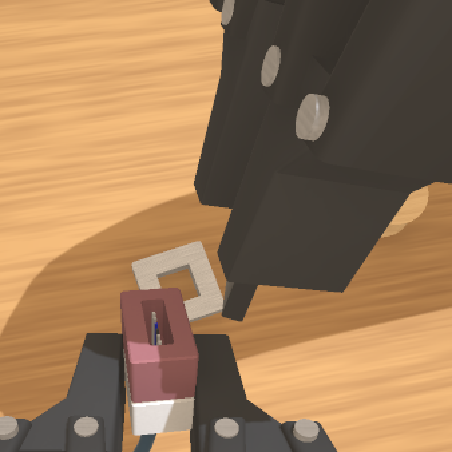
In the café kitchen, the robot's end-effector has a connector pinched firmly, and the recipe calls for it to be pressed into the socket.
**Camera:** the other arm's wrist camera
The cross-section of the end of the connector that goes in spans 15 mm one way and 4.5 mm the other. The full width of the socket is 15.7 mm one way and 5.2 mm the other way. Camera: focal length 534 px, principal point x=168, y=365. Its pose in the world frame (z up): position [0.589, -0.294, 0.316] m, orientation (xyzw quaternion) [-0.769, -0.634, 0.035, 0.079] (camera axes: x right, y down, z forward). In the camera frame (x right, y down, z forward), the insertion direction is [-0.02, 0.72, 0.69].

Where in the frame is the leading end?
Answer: x=234, y=298

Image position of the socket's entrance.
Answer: x=156, y=321

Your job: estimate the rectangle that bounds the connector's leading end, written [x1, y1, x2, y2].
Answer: [220, 275, 246, 323]

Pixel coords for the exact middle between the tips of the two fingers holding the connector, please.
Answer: x=262, y=233

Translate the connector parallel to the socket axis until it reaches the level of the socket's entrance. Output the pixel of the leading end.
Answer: x=231, y=317

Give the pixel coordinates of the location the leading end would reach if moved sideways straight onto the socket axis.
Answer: x=157, y=302

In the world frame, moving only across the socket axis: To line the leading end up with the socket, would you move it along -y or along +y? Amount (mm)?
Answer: 16.3 mm -y

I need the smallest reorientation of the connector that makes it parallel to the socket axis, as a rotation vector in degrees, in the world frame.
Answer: [8, -4, 7]

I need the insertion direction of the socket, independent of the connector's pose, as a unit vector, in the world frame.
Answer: [0.59, -0.10, -0.80]

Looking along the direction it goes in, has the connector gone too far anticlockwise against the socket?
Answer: No

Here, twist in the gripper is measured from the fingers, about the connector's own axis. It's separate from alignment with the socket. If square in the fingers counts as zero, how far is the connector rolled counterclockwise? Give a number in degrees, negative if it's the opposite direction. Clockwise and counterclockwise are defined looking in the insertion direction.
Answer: -18

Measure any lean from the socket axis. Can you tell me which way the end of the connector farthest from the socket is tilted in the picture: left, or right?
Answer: Right

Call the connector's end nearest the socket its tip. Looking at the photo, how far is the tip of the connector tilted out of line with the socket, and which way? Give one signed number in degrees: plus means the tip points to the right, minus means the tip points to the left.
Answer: -12°

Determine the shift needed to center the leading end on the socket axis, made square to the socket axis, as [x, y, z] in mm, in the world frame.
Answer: [-1.9, -16.3, 0.7]

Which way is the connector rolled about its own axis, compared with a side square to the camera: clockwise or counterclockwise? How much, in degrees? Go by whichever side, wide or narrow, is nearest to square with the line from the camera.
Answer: 9° counterclockwise

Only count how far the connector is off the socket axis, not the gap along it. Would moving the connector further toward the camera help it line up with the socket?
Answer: Yes

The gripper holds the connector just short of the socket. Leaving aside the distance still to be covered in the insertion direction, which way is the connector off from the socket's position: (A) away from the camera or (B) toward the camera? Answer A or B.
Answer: A

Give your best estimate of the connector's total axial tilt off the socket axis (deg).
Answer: 12
